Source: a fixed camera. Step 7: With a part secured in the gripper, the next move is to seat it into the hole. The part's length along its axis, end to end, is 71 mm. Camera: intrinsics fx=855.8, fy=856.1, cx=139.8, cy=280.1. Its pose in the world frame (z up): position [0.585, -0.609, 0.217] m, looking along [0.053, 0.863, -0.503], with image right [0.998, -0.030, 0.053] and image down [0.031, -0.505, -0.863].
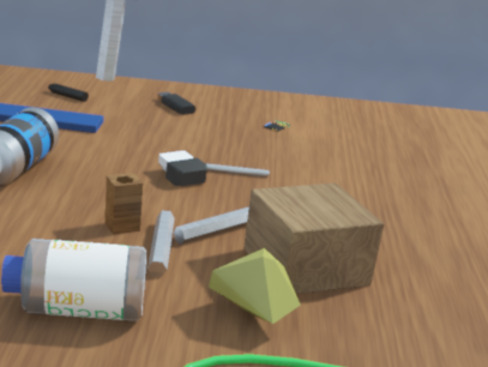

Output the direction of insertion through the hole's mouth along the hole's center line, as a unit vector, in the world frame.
[0.00, 0.00, -1.00]
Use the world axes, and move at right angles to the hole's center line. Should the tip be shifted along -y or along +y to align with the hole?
+y
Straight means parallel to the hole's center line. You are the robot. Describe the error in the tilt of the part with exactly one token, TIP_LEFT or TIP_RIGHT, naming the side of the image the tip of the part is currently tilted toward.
TIP_LEFT
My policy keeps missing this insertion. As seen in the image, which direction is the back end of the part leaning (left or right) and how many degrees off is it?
Right, 6 degrees
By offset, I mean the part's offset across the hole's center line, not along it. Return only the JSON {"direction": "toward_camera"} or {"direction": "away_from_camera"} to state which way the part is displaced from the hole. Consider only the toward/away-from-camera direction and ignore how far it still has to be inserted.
{"direction": "toward_camera"}
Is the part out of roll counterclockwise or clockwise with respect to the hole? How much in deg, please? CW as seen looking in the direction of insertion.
Hard to tell from this view: somewhere between 15° clockwise and 14° counterclockwise. A closer look or another angle would help.
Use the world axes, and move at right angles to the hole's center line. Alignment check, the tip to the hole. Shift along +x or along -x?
+x
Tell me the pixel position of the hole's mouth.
(124, 179)
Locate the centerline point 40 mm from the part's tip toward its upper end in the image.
(114, 10)
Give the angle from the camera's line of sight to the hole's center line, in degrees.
66°
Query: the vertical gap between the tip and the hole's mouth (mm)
68 mm
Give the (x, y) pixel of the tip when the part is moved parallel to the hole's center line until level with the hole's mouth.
(101, 181)
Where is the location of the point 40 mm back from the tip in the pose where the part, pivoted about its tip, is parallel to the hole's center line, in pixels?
(107, 10)
